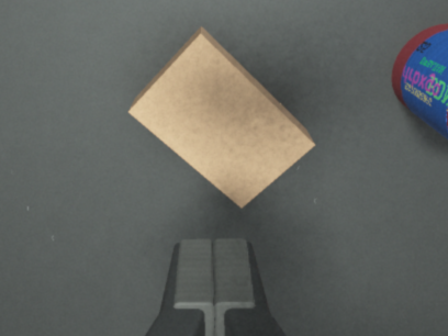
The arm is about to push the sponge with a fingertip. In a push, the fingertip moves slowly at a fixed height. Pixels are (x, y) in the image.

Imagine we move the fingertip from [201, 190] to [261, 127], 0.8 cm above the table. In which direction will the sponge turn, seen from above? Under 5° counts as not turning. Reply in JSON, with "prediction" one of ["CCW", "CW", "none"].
{"prediction": "CCW"}
